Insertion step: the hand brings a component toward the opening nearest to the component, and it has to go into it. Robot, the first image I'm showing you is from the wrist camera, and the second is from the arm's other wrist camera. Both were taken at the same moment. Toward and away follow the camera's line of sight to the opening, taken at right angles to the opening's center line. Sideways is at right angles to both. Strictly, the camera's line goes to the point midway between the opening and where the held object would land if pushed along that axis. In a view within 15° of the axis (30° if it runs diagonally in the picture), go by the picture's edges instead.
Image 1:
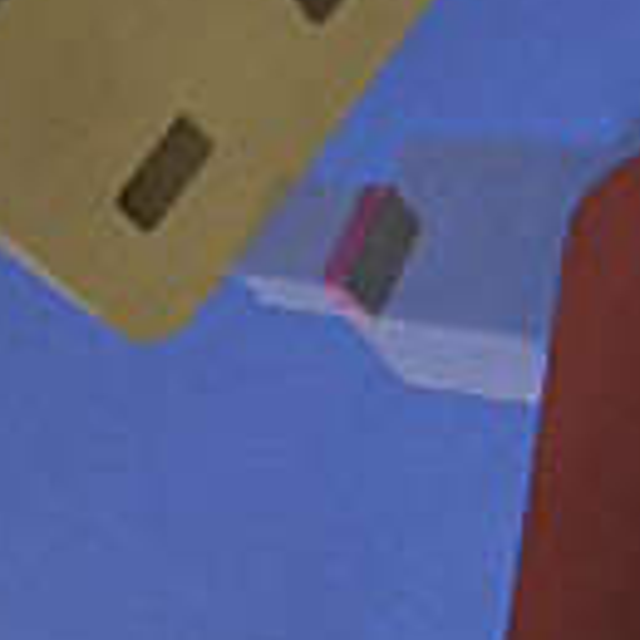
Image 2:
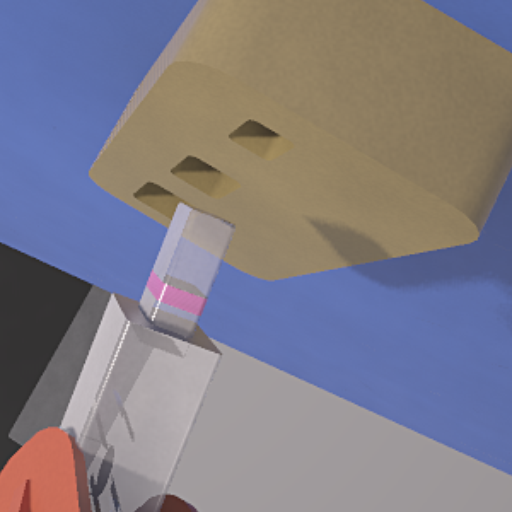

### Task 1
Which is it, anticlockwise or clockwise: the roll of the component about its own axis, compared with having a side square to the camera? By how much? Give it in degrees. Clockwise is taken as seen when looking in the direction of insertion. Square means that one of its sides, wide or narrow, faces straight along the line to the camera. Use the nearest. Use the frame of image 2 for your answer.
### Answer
clockwise, 14°
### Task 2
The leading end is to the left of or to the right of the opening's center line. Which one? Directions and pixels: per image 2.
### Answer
left
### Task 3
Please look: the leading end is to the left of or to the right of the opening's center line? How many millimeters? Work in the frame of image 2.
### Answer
left, 1.8 mm
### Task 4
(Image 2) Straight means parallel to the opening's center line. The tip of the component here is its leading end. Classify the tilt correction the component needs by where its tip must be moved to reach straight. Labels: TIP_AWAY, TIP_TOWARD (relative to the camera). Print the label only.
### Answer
TIP_AWAY
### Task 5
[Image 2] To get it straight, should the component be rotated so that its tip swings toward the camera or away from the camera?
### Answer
Away from the camera
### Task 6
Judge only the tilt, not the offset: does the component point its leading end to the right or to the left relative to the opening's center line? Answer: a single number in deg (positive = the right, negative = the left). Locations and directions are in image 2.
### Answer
-7
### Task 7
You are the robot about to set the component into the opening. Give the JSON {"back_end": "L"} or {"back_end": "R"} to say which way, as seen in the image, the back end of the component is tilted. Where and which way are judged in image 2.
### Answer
{"back_end": "R"}
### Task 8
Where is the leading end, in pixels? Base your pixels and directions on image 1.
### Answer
[269, 237]
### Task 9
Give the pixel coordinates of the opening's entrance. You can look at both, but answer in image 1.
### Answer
[166, 173]
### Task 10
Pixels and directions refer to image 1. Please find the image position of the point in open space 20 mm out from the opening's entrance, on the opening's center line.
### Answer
[308, 257]
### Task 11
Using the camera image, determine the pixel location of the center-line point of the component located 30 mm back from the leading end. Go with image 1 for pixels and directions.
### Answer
[532, 272]
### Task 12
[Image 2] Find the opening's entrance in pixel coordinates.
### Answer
[260, 141]
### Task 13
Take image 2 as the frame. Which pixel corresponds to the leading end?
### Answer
[207, 213]
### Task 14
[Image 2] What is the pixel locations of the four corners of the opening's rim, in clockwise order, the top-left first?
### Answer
[226, 136], [250, 117], [297, 145], [268, 162]
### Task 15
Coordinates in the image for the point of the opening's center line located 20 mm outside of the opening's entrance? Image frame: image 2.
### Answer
[197, 256]
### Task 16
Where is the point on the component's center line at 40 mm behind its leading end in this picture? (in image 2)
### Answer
[108, 462]
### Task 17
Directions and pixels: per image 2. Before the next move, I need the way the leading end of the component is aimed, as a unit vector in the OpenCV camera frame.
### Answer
[0.35, -0.93, -0.08]
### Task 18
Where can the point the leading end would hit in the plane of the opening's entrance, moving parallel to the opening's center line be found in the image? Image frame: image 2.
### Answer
[249, 135]
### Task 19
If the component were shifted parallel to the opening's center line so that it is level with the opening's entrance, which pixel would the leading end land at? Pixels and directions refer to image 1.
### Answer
[174, 180]
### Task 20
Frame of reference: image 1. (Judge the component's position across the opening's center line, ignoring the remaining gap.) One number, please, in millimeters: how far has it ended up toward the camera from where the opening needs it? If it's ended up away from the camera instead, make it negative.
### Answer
-1.8 mm
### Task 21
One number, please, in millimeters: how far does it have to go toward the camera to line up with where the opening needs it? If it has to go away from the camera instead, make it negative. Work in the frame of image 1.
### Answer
+1.8 mm
